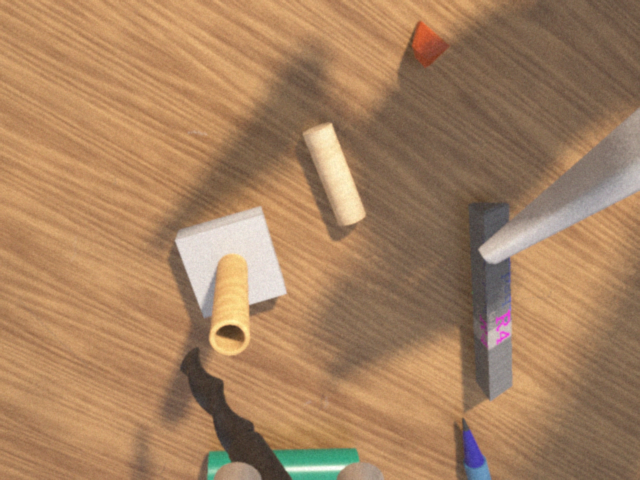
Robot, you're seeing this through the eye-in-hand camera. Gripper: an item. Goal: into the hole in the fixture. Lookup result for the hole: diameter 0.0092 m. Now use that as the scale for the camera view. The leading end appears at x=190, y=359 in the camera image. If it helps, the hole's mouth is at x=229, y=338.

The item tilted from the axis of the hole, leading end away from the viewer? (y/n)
yes
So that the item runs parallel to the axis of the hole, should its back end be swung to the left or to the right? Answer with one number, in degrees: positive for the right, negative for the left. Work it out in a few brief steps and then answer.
Leading end at x=190, y=359
50 mm back along its center line: x=249, y=453
If it were straight, that would be at x=171, y=474
The difference has a component of 76.3 px to the right
At about 4.48 px/mm, that's 76.3 / 4.48 = 17.0 mm
Its back end leans asin(17.0 / 50) = 20° that way, so its leading end points to the left
Answer: -20
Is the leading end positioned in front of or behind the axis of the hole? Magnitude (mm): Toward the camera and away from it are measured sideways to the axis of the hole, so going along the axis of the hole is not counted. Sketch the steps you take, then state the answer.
Leading end at x=190, y=359, hole at x=229, y=338
Gap along the axis ≈ 2.4 mm
Pushed straight in, it lands at x=190, y=355
Its miss has a component of 19.6 px away from the viewer
Scale that way ≈ 2.9 px/mm
Offset = 19.6 / 2.9 = 6.8 mm
Answer: 6.8 mm behind
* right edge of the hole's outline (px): x=244, y=339
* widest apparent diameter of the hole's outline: 30 px
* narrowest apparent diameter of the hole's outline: 27 px
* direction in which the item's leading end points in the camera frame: [-0.47, -0.26, 0.85]
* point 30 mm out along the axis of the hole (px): x=227, y=394
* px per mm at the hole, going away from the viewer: 2.9
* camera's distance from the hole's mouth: 18.2 cm
